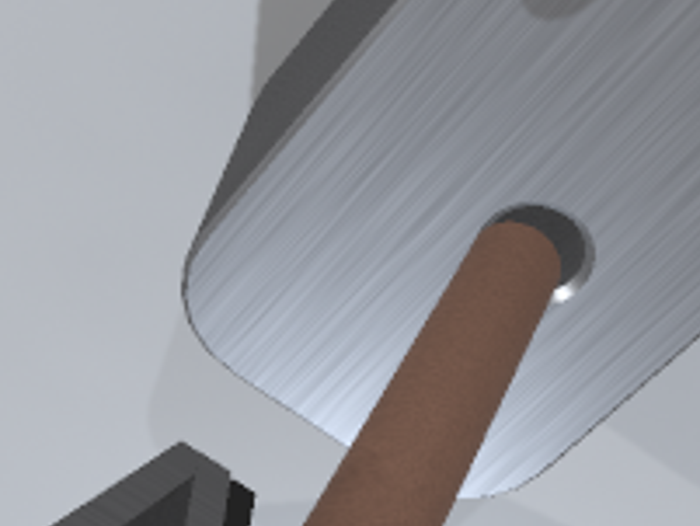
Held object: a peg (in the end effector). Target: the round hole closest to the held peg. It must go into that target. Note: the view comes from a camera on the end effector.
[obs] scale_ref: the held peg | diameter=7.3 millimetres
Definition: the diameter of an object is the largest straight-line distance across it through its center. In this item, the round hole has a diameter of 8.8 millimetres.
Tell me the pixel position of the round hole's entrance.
(533,255)
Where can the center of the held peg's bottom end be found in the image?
(515,263)
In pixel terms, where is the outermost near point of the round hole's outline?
(535,210)
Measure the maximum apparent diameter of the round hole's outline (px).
103 px
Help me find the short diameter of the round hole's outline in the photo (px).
88 px
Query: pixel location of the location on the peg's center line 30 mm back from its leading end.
(384,507)
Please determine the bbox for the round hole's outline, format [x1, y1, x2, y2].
[482, 210, 585, 298]
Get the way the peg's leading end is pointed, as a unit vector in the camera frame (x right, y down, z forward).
[0.31, -0.49, 0.82]
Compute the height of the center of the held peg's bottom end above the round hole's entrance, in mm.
9.4 mm
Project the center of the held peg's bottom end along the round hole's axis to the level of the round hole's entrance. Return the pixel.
(518,204)
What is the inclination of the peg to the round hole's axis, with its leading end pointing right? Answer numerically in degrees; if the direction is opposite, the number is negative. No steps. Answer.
+13.9
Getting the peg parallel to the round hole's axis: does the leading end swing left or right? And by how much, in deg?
Left, 13.9°
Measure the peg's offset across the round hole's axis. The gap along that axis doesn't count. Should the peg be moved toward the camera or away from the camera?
away from the camera
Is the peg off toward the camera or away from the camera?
toward the camera
